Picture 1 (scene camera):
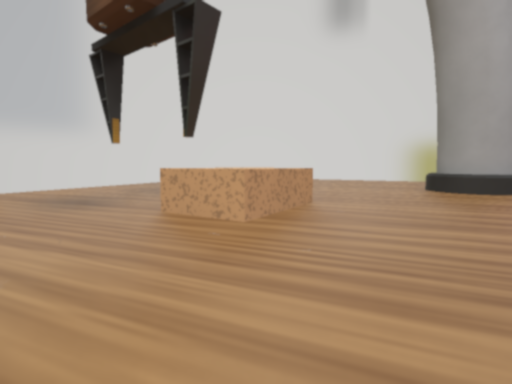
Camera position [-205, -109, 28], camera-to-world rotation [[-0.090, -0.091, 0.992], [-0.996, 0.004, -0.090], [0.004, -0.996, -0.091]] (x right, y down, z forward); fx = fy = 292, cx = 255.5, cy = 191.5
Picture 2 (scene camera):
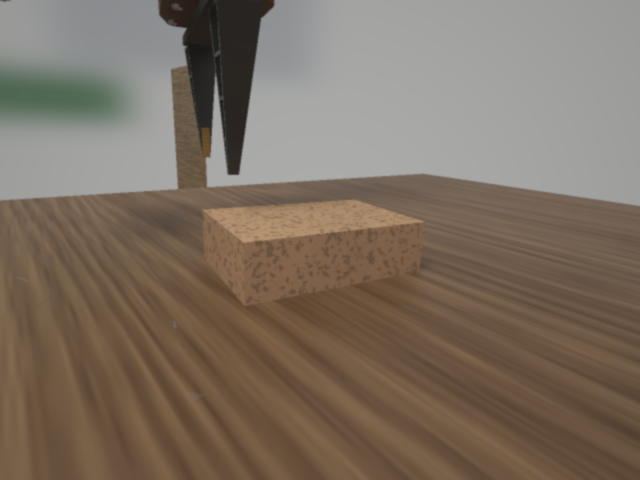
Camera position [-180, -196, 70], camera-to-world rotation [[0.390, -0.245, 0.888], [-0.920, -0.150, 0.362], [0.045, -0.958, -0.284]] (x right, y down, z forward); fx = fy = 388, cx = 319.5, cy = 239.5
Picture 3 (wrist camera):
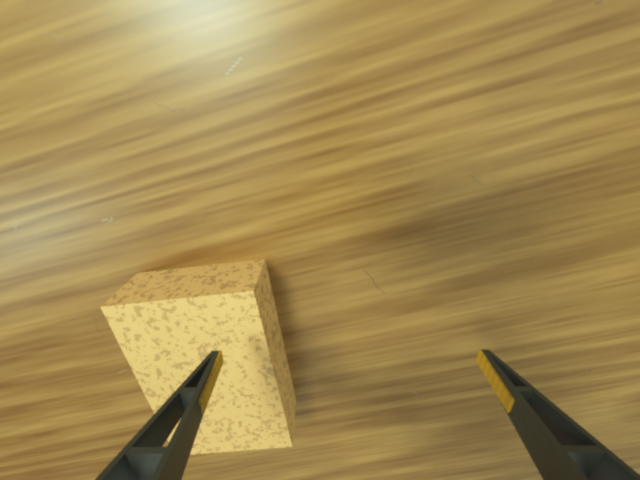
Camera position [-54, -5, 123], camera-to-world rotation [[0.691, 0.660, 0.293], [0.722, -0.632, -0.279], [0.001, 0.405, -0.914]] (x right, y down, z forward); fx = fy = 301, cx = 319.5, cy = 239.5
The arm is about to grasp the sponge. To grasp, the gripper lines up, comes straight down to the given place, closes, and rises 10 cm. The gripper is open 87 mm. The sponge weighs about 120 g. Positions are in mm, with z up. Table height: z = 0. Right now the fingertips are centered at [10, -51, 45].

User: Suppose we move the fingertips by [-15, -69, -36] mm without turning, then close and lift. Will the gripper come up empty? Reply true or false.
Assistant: false

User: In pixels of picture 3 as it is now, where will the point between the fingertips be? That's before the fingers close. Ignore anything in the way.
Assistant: [219, 357]
